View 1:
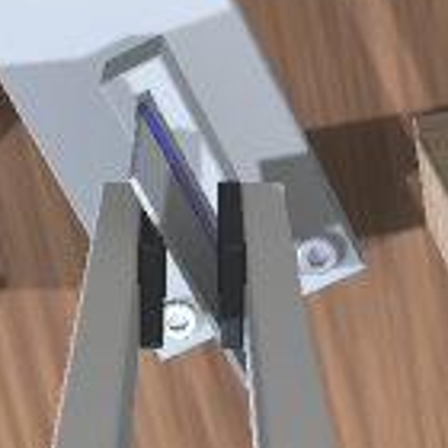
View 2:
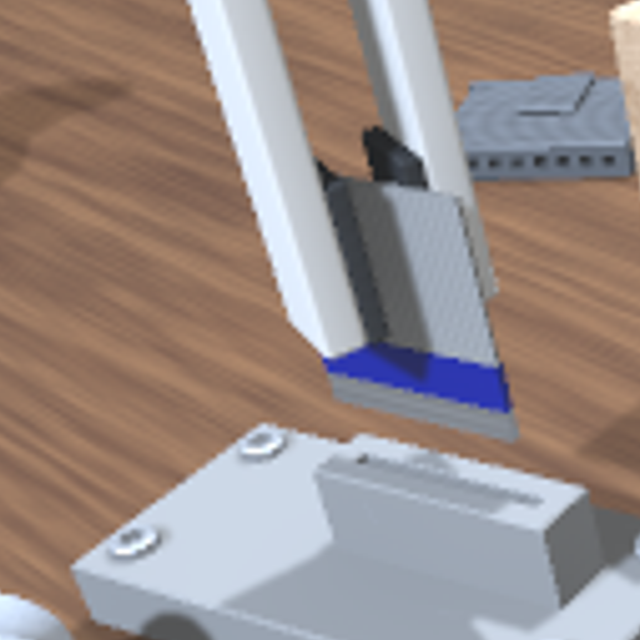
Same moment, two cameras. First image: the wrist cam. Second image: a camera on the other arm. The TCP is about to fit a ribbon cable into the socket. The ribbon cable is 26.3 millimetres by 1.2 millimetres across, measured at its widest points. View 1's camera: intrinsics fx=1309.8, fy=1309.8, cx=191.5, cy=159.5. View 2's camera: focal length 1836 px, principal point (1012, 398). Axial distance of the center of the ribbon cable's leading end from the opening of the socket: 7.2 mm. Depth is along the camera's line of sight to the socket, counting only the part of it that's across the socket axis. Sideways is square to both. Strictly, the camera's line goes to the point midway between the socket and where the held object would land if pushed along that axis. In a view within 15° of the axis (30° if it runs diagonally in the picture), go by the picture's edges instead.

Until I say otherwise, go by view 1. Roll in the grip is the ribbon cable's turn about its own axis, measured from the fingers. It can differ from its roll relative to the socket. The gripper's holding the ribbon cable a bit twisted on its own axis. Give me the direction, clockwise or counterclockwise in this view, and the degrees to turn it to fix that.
Clockwise, 27.0°
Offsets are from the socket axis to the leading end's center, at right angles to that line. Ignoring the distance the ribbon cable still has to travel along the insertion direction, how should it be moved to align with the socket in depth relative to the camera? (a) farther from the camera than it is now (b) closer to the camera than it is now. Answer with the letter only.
a
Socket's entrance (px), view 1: (190, 182)
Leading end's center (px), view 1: (191, 183)
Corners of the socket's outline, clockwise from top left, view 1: (136, 96), (148, 90), (242, 264), (230, 269)
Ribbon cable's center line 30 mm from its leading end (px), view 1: (191, 282)
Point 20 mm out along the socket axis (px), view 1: (189, 240)
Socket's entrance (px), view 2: (447, 477)
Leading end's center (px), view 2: (426, 418)
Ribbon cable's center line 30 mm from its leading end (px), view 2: (361, 187)
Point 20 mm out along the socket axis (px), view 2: (407, 333)
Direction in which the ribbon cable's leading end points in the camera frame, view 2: [0.06, 0.83, 0.55]
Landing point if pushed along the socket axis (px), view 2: (440, 468)
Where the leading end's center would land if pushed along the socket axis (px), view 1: (191, 164)
